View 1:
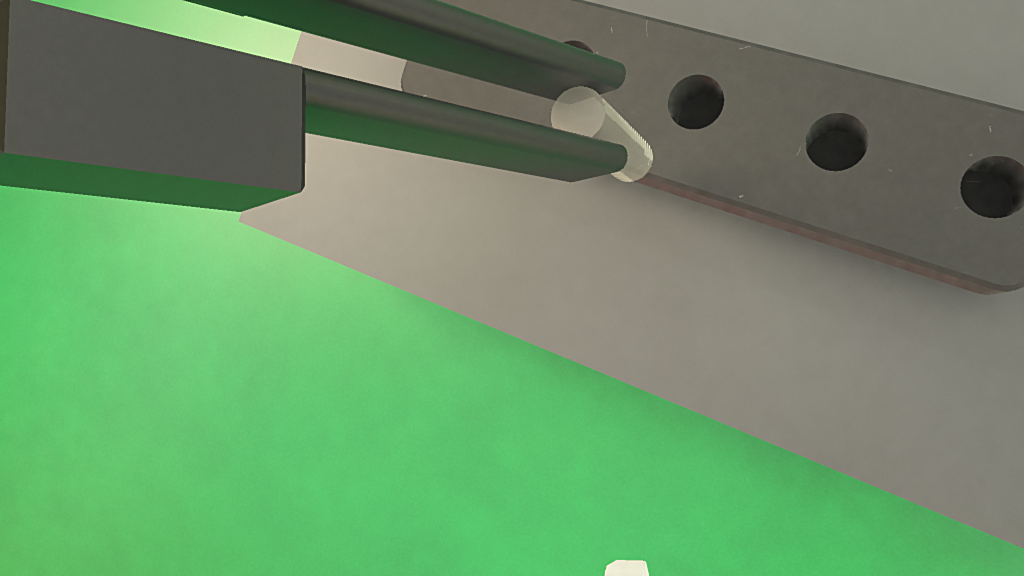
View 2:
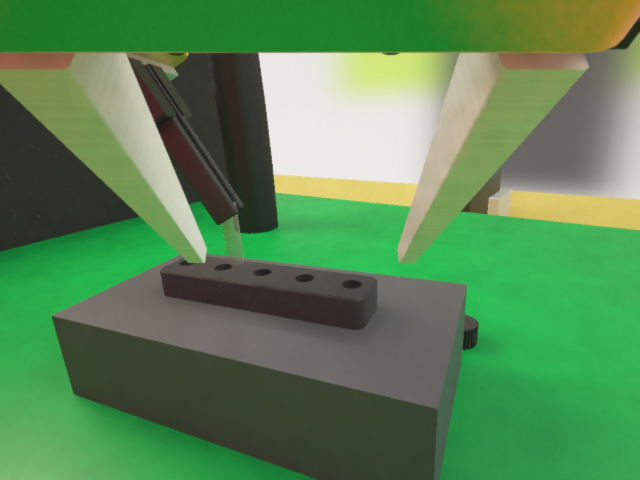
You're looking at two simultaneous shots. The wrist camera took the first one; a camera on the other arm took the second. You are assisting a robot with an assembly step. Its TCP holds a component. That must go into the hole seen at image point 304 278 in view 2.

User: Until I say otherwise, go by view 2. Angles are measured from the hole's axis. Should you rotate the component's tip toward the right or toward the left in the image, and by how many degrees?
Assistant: Toward the left, 2°
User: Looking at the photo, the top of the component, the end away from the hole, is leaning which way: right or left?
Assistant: left
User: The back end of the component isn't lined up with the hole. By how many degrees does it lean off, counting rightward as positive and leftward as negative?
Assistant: -2°
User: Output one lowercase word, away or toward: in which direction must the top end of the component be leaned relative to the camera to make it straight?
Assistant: toward
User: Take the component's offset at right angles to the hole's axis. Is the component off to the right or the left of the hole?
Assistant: It's off to the left.
